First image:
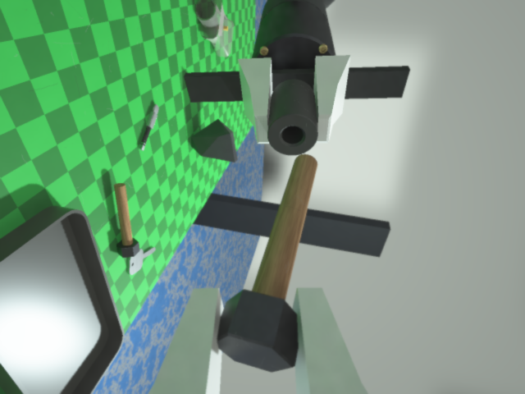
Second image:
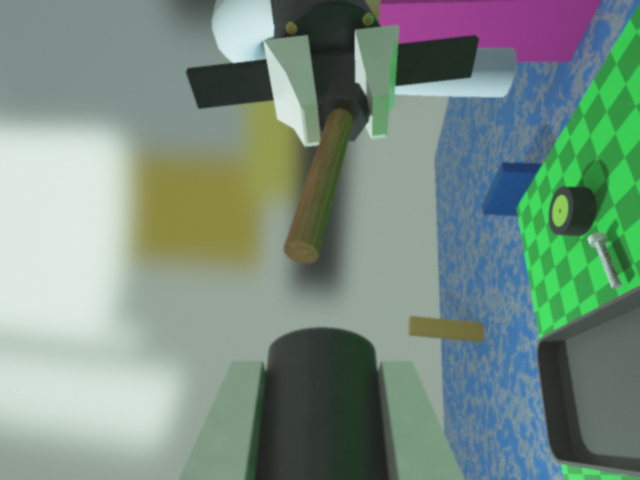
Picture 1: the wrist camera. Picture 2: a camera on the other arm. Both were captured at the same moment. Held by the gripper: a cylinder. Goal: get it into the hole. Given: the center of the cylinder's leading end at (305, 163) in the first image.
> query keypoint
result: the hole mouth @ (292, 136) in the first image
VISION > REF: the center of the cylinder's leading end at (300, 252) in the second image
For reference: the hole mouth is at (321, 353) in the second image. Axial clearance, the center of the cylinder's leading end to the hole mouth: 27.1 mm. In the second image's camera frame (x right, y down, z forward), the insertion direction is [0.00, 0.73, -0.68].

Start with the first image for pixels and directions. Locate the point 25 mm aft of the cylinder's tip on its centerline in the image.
(294, 204)
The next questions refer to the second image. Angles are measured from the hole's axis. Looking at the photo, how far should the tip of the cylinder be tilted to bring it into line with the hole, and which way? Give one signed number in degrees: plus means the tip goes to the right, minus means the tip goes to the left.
11°
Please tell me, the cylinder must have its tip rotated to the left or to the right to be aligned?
To the right.
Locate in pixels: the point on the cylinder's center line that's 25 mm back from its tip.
(318, 192)
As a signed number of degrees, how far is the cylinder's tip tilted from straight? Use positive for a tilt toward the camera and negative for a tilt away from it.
-4°
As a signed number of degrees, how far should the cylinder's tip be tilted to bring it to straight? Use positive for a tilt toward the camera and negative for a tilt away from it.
+4°
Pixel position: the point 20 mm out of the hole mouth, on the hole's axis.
(321, 285)
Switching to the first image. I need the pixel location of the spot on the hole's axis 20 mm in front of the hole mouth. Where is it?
(292, 162)
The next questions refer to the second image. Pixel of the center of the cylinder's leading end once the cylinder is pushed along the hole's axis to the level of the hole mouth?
(296, 342)
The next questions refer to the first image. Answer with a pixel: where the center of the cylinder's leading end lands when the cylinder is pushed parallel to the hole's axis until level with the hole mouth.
(304, 126)
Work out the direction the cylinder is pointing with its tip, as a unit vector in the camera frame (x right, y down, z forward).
[0.27, -0.68, 0.68]
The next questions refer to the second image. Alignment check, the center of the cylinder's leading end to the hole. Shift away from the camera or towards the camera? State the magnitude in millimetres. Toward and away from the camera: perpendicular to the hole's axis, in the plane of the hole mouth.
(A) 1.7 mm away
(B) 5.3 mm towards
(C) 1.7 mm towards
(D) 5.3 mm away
D
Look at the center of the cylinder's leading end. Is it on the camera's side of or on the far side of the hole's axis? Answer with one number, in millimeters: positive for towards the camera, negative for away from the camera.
+5.3
